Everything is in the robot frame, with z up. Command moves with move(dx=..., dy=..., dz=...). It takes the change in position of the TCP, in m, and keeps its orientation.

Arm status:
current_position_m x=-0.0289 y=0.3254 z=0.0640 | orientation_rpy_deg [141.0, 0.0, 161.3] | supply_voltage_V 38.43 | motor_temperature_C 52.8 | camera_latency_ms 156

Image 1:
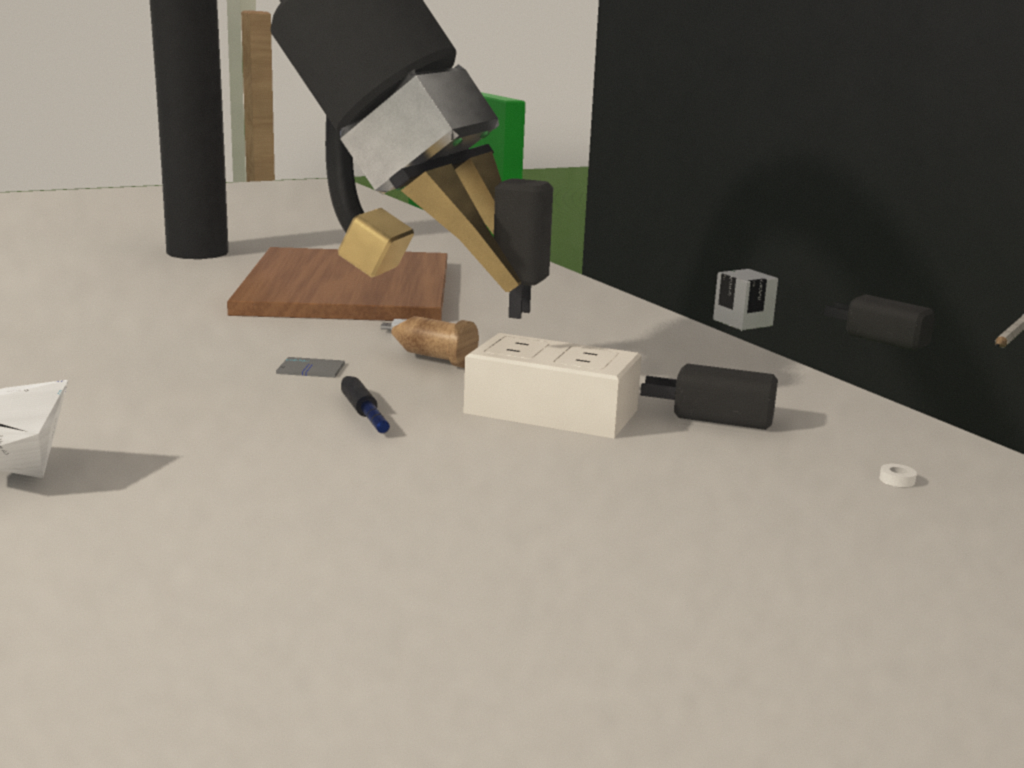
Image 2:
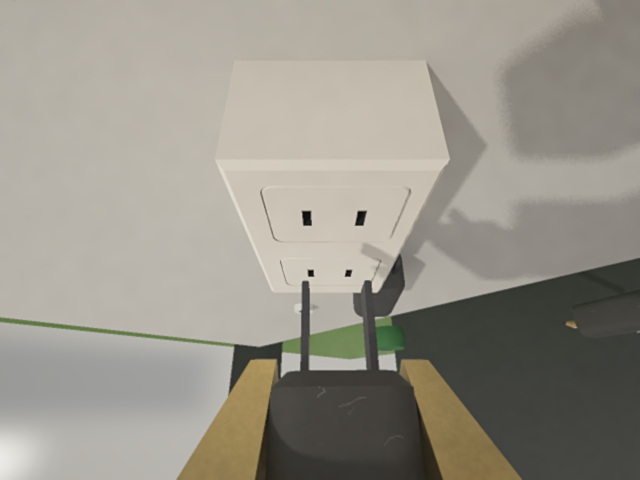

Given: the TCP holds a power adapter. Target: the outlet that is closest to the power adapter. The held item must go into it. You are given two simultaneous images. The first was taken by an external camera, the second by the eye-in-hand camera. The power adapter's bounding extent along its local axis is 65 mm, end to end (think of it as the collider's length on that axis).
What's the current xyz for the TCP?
x=-0.0289 y=0.3254 z=0.0640
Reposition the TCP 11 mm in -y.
move(dx=0.0000, dy=-0.0110, dz=0.0000)
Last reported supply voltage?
38.43 V
